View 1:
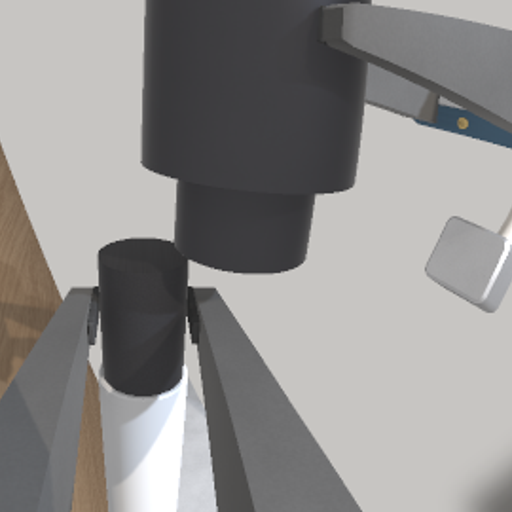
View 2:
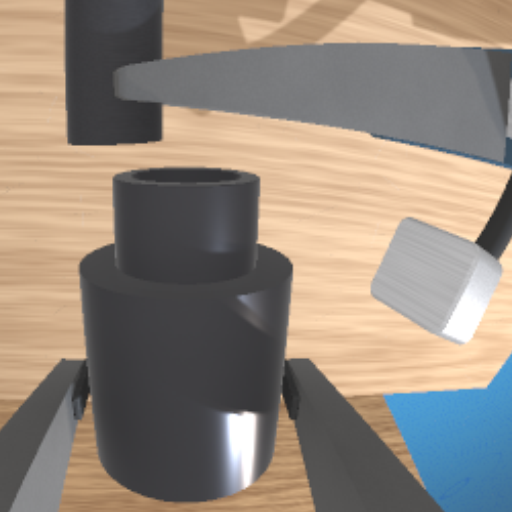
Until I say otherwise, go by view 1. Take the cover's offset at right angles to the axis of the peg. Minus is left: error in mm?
25.4 mm
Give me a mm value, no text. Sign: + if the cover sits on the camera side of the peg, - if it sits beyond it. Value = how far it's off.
8.3
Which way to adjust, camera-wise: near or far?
Far.
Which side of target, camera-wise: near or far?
Near.
